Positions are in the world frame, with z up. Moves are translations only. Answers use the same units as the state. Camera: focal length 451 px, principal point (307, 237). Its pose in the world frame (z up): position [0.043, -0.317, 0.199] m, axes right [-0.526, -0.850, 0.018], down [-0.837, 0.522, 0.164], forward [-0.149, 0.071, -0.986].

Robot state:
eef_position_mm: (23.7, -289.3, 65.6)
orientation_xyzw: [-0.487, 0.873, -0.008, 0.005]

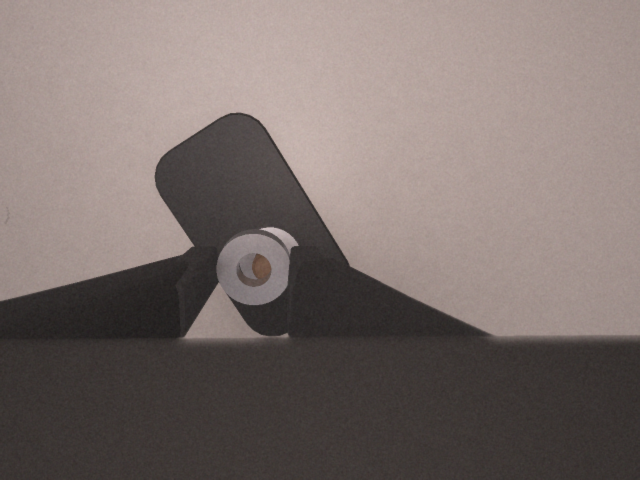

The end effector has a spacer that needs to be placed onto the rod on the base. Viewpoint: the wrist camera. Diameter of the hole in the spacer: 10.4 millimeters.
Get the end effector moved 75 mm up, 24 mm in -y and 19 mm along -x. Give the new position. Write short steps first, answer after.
Now at (23.7, -289.3, 65.6)
Move by (-19.0, -24.0, 75.0)
x: 23.7 - 19.0 = 4.7
y: -289.3 - 24.0 = -313.3
z: 65.6 + 75.0 = 140.6
=> (4.7, -313.3, 140.6)
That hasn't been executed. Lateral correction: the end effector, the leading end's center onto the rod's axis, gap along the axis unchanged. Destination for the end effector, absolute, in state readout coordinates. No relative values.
(20.1, -291.0, 65.6)
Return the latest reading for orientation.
[-0.487, 0.873, -0.008, 0.005]
